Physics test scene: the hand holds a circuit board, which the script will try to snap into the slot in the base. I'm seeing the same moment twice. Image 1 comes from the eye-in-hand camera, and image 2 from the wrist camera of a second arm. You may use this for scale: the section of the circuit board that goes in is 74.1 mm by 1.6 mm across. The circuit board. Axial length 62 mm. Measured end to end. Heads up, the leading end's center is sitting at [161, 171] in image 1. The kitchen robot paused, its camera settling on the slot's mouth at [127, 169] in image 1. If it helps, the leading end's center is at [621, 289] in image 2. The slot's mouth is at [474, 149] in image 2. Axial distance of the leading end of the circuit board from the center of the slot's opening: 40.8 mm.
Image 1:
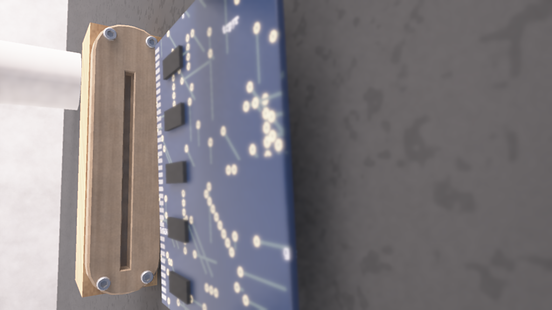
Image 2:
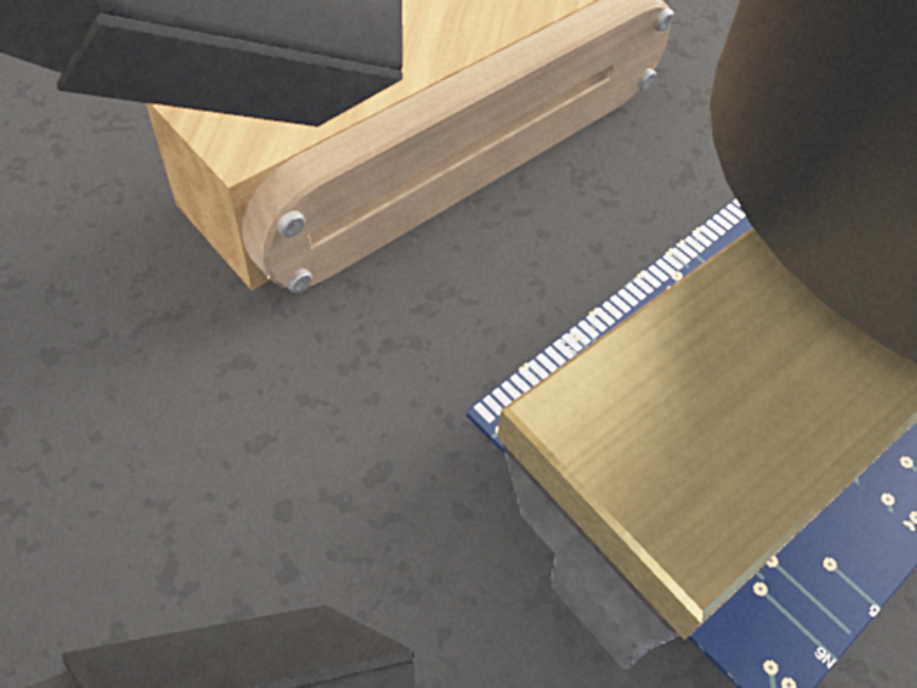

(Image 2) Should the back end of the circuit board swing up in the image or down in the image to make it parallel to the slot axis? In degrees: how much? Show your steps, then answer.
Leading end at [621, 289]
50 mm back along its center line: [861, 491]
If it were straight, that would be at [857, 496]
The difference has a component of 6.9 px up in the image
At about 6.64 px/mm, that's 6.9 / 6.64 = 1.0 mm
Its back end leans asin(1.0 / 50) = 1° that way, so its leading end points down in the image
Answer: Down, 1 deg
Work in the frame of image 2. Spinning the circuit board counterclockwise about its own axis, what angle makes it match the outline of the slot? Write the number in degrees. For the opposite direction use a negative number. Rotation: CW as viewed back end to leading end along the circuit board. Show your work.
Across its leading end, its midline runs from [472, 407] to [746, 190]
Matched to the slot, that would run from [473, 403] to [744, 194]
So it's rolled about 2° counterclockwise
Answer: -2
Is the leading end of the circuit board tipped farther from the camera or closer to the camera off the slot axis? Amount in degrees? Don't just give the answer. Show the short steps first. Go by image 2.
If it were straight, the circuit board would be seen about 72° from end-on
It's seen about 74° from end-on
Its back end leans 74 - 72 = 2° farther from the camera, so its leading end points closer to the camera
Answer: Closer, 2 deg
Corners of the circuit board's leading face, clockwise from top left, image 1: [154, 51], [160, 52], [167, 295], [161, 296]
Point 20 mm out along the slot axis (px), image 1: [140, 168]
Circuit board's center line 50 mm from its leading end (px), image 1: [246, 159]
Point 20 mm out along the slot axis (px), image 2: [545, 211]
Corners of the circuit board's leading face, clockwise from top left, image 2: [473, 404], [748, 187], [745, 192], [472, 409]
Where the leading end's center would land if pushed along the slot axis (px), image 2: [469, 155]
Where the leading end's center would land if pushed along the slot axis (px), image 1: [130, 172]
